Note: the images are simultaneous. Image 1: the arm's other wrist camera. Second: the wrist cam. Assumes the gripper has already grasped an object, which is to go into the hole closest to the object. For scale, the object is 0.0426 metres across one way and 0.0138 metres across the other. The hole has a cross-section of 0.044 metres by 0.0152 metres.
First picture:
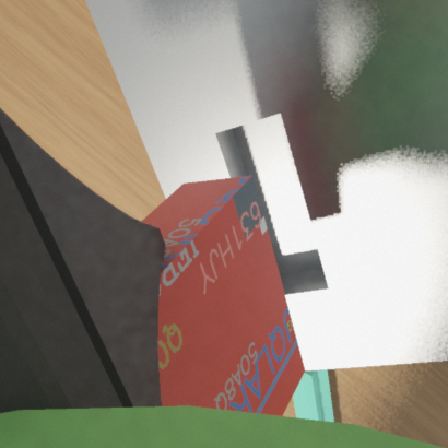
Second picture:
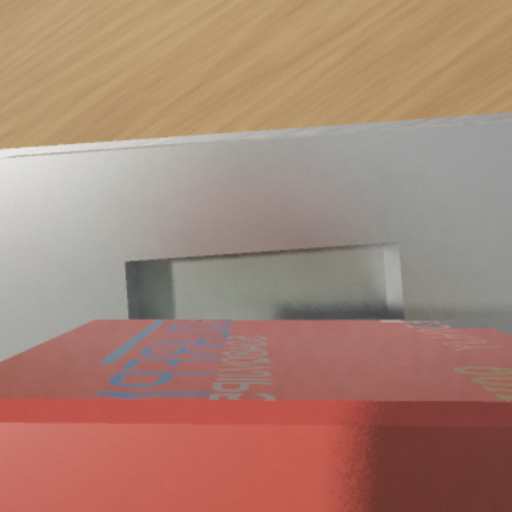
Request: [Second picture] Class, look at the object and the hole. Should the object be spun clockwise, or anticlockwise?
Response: anticlockwise
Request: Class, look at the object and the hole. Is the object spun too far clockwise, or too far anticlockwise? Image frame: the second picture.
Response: clockwise
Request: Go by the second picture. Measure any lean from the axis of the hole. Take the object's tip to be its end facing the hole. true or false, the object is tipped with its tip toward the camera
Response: false
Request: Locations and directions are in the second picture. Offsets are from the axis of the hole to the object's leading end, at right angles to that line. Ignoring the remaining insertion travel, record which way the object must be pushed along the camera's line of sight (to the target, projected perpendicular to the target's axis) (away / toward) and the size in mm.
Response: Toward, 1 mm
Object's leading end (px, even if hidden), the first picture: (250, 280)
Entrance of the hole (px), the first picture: (275, 215)
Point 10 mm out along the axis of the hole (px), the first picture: (265, 234)
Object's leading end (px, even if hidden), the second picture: (279, 382)
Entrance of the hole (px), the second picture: (264, 299)
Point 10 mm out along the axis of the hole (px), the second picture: (269, 318)
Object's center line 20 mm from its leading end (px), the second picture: (288, 430)
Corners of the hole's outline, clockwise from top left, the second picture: (124, 261), (398, 241), (405, 337), (131, 356)
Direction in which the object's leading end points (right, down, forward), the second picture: [0.05, 0.21, 0.98]
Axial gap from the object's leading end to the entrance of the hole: 30 mm
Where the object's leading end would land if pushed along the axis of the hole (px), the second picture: (263, 307)
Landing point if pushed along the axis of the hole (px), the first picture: (280, 215)
